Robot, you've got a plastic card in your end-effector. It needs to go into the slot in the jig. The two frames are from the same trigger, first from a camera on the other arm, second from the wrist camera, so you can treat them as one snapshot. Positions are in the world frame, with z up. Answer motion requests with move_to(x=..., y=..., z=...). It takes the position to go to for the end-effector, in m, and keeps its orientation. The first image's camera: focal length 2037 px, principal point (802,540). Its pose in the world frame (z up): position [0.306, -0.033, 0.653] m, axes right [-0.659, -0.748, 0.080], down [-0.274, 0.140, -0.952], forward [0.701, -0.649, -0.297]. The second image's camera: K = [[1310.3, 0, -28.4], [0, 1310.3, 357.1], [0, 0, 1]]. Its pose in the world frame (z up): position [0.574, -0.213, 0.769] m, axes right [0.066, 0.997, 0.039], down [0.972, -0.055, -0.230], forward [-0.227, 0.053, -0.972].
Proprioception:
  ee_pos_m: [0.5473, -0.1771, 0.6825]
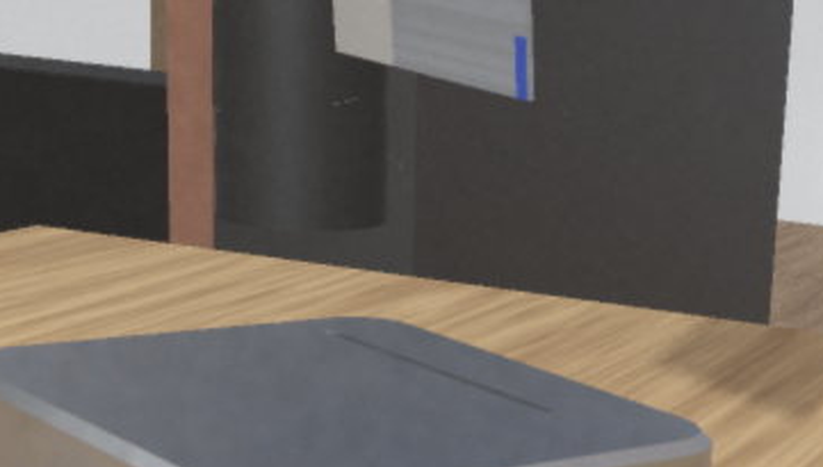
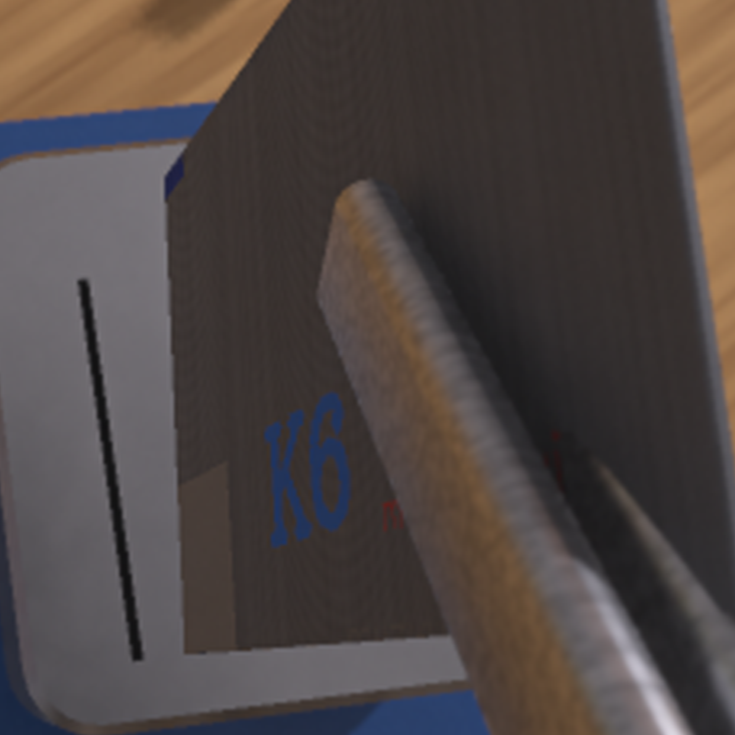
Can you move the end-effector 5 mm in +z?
move_to(x=0.5473, y=-0.1771, z=0.6875)
